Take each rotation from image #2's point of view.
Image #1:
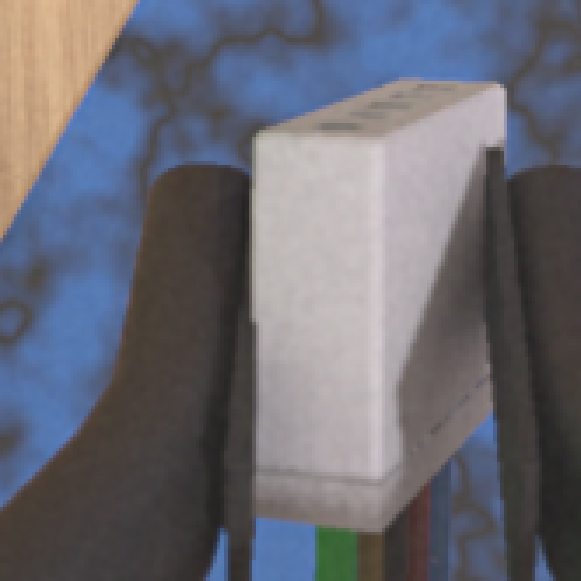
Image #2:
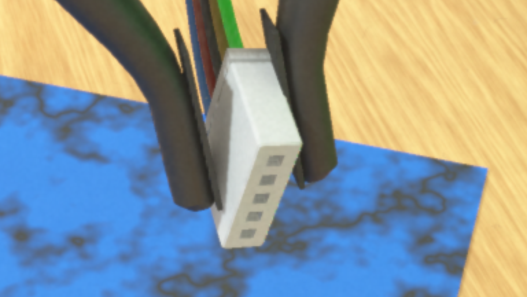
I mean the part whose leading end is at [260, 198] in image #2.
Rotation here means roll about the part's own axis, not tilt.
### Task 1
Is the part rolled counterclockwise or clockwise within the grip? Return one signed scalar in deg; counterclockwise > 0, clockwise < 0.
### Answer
-18

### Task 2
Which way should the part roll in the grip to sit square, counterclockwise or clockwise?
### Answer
Counterclockwise
